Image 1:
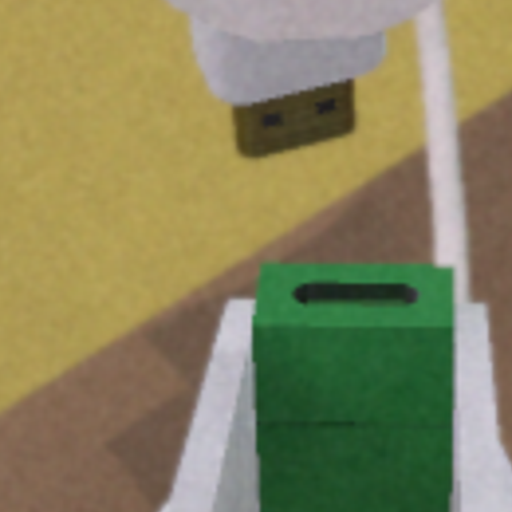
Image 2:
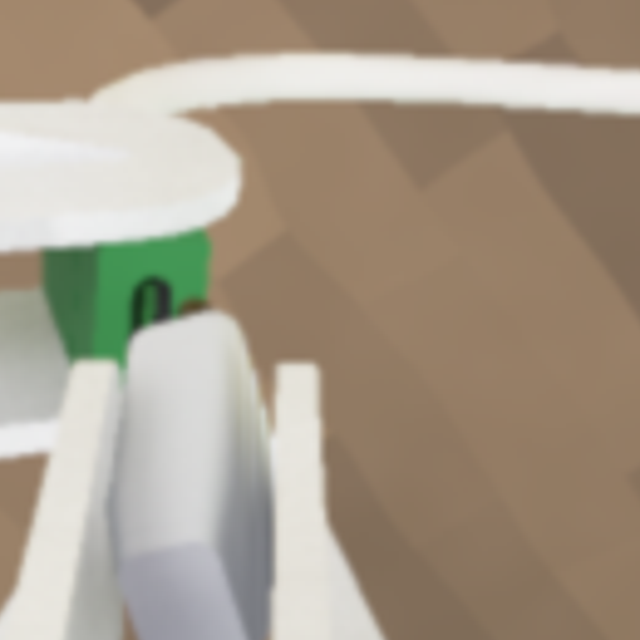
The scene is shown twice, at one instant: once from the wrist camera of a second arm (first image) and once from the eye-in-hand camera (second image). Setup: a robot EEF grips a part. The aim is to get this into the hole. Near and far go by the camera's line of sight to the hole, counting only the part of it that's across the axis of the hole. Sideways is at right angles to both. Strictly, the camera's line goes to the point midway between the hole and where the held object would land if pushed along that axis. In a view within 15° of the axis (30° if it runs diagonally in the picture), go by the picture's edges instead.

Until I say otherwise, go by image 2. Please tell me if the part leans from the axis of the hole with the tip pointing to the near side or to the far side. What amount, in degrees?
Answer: Far side, 7°

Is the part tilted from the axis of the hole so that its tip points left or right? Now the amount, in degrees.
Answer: Right, 12°

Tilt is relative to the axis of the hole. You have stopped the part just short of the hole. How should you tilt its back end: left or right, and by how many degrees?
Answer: Right, 12°

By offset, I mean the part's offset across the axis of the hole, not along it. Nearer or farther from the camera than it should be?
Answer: nearer

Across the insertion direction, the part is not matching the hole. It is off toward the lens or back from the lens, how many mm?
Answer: Toward the lens, 3 mm.

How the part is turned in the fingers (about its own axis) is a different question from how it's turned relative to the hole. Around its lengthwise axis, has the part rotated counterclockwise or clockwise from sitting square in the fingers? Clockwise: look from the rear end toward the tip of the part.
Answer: Counterclockwise

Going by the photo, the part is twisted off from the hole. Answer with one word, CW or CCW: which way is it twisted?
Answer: CCW

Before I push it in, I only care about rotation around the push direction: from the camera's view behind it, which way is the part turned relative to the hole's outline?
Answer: Counterclockwise

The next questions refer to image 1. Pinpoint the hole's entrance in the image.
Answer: (355,294)

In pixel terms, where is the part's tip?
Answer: (296,138)

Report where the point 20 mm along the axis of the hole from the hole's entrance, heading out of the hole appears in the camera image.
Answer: (353,30)

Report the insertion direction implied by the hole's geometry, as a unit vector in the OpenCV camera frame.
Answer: [0.00, 0.86, 0.50]

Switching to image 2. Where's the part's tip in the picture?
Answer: (207,352)

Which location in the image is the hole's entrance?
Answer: (149,332)

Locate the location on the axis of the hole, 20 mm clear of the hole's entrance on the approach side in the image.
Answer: (209,467)

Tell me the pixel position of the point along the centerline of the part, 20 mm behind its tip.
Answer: (196,492)

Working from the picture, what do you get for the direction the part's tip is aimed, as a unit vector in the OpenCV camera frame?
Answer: [0.02, -0.37, 0.93]

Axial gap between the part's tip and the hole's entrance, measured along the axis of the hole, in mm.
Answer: 11 mm

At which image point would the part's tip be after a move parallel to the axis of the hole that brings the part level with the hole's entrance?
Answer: (173,281)

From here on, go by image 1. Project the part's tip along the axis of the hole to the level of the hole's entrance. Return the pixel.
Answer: (300,282)

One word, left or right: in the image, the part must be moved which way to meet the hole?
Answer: right
